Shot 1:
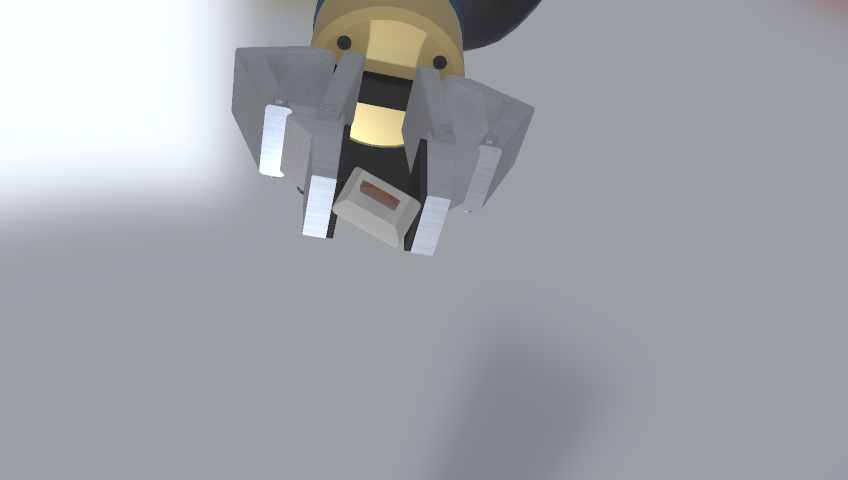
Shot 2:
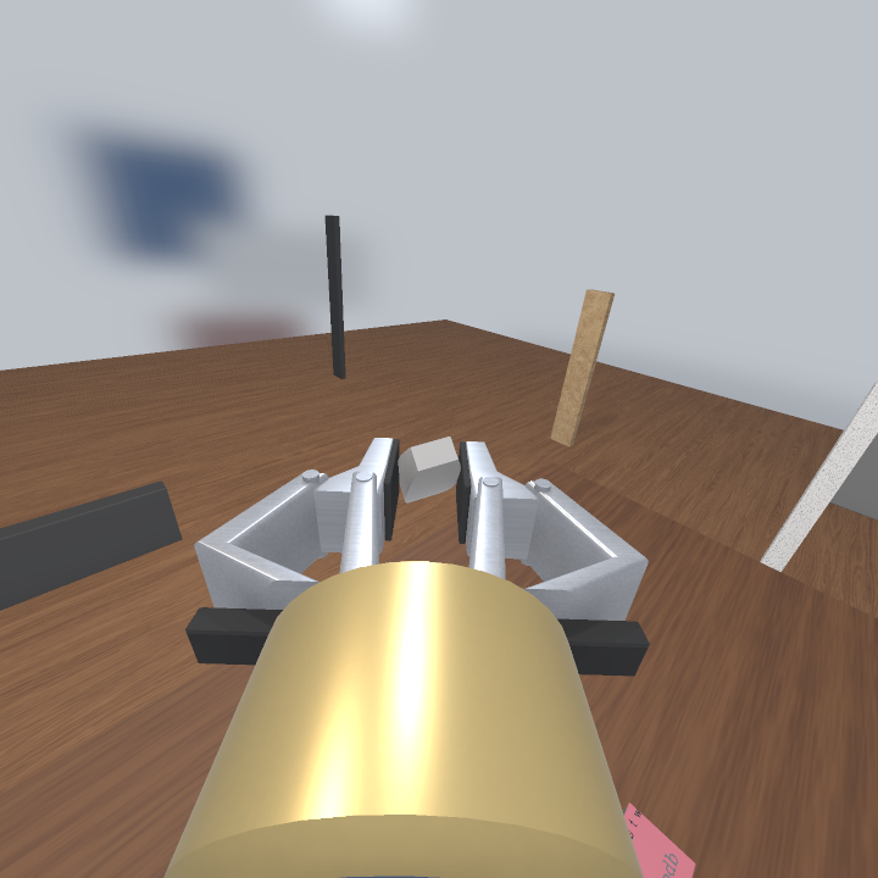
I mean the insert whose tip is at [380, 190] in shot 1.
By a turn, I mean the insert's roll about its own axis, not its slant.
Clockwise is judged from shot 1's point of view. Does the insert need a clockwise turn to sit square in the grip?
no

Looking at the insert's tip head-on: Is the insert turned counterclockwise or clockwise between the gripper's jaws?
clockwise

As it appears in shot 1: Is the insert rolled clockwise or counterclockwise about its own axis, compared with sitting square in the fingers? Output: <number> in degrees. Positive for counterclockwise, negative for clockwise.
-20.0

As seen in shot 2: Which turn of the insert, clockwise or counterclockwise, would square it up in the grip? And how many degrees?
20.0° clockwise
